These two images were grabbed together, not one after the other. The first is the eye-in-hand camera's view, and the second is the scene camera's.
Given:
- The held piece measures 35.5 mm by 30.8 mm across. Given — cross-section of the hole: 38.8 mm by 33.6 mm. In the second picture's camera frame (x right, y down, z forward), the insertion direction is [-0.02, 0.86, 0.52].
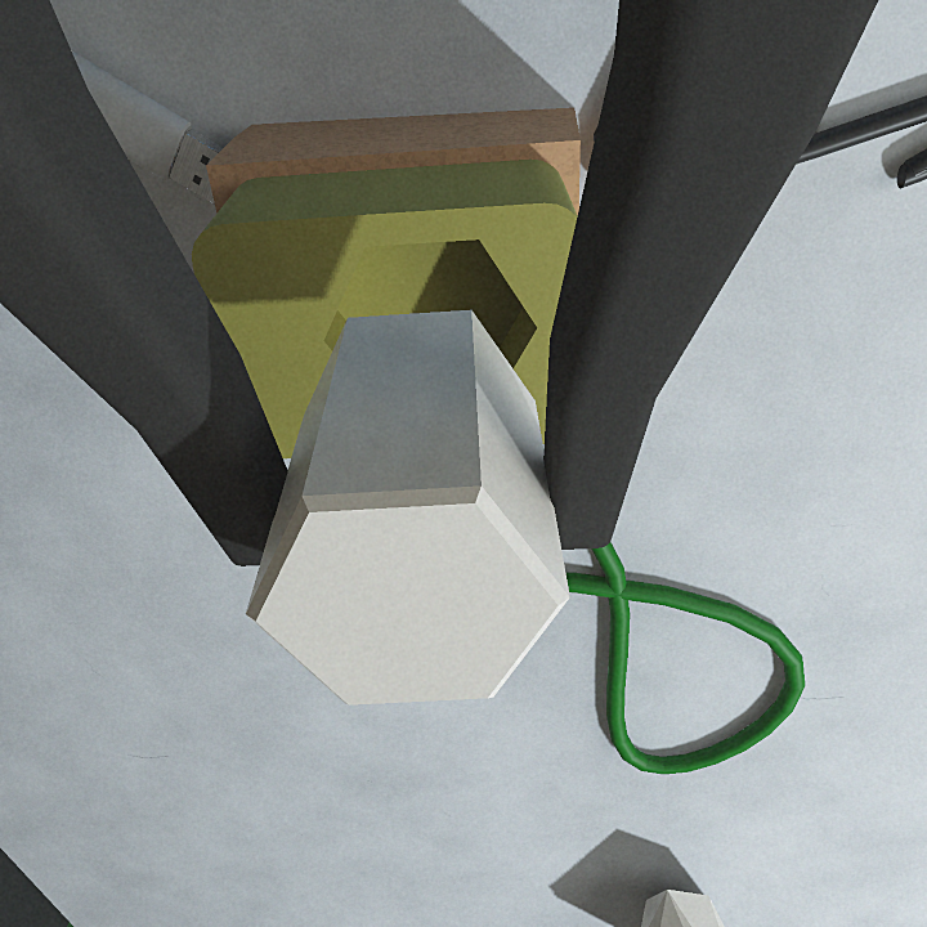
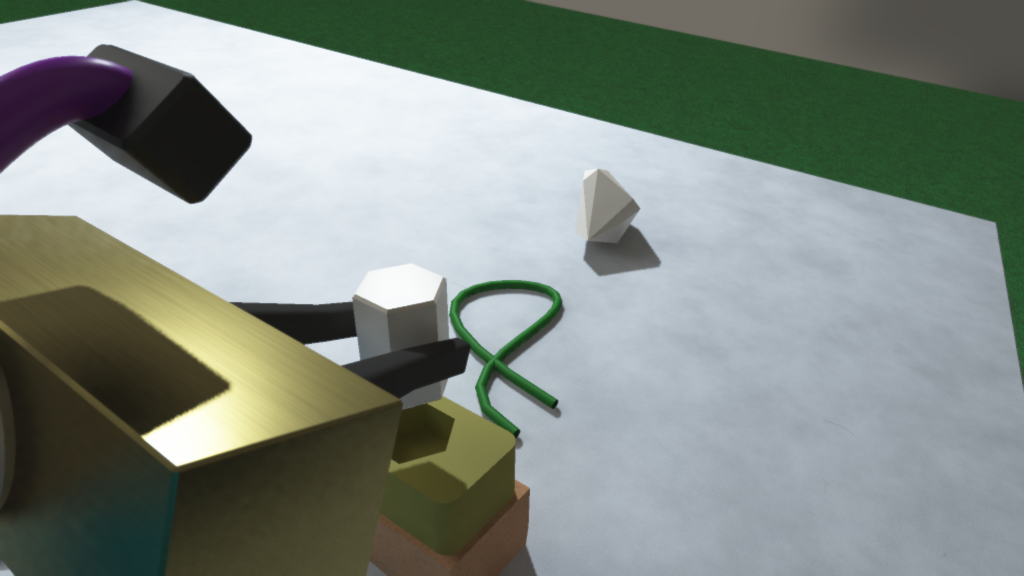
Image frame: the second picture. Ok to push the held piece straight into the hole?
Yes. It's lined up and straight, so slide it straight in.
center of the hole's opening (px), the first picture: (430, 334)
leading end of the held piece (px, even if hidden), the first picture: (419, 403)
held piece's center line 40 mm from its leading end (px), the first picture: (408, 576)
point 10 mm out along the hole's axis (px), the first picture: (428, 359)
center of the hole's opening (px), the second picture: (411, 430)
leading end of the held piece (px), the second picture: (408, 383)
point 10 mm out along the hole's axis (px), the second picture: (409, 412)
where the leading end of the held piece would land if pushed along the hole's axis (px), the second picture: (412, 432)
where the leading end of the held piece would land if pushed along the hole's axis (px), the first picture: (424, 333)
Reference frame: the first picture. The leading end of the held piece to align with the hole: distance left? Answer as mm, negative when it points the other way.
-1.1
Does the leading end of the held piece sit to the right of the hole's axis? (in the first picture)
no
